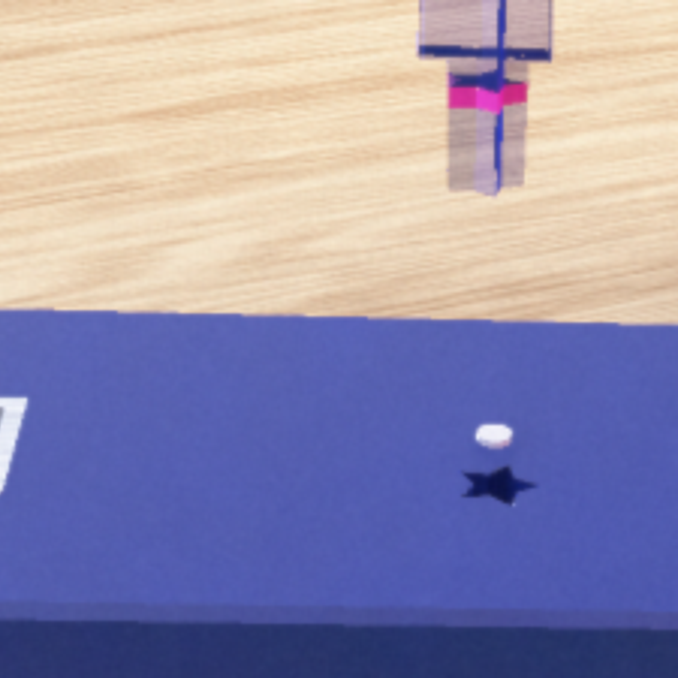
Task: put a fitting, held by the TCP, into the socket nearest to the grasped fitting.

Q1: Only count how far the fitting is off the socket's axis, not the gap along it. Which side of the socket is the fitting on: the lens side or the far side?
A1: the lens side
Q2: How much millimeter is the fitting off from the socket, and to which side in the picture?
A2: 1 mm to the left
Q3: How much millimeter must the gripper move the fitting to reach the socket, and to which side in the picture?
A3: 1 mm to the right
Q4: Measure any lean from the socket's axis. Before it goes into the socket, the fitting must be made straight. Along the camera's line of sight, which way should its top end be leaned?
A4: Toward the camera
